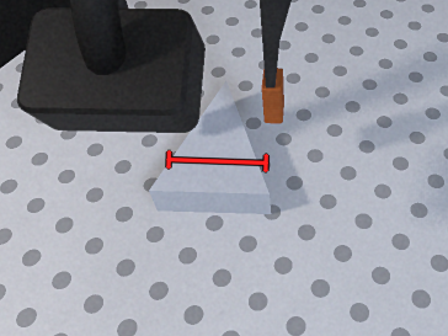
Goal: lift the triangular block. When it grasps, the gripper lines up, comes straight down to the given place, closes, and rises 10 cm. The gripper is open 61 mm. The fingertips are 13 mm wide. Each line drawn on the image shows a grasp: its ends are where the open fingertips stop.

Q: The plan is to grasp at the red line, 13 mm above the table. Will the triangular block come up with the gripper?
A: Yes
